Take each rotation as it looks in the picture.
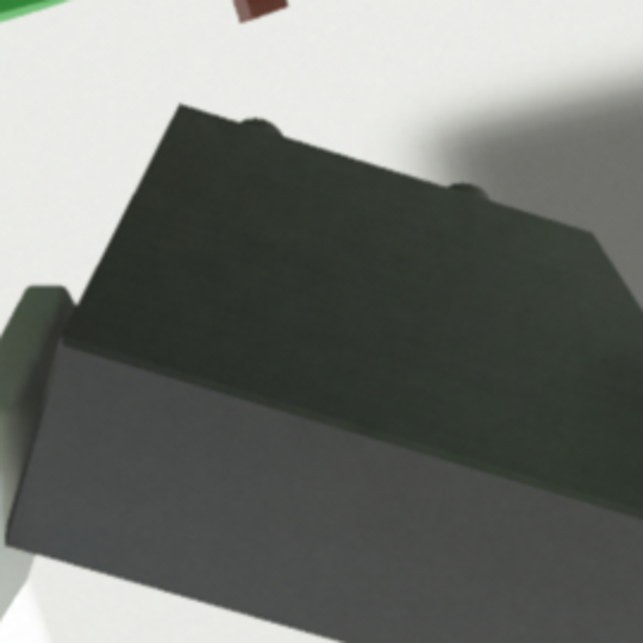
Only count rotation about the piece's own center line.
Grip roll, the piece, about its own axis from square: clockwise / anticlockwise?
Clockwise
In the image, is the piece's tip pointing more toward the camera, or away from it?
Away
